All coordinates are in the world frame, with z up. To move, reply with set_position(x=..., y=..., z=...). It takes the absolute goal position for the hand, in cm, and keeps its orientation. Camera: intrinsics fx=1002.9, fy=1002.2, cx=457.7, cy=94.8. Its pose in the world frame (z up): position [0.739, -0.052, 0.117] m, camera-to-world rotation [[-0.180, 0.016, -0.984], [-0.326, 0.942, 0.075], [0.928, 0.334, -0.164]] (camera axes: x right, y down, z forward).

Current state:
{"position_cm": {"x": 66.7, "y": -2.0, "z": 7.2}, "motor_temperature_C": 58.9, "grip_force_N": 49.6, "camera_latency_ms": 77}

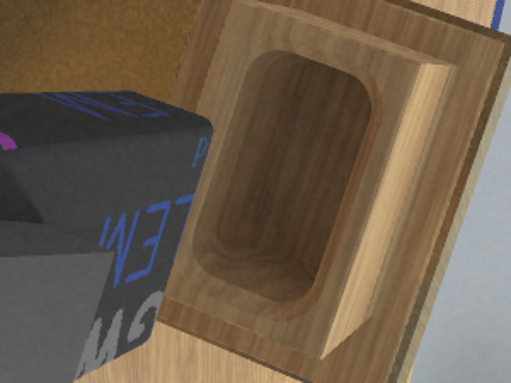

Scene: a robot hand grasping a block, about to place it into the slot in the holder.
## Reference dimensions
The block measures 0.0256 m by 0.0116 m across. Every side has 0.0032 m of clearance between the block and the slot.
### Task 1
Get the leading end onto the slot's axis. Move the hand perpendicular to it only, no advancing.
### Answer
set_position(x=66.7, y=-2.4, z=7.7)
